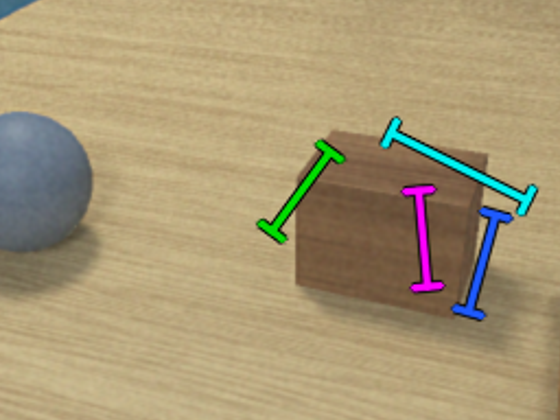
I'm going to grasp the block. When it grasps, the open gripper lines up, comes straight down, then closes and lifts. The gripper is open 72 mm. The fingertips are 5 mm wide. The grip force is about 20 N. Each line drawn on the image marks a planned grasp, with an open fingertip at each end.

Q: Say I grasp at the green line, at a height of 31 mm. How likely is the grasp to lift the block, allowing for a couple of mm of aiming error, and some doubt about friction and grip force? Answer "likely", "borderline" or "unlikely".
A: unlikely
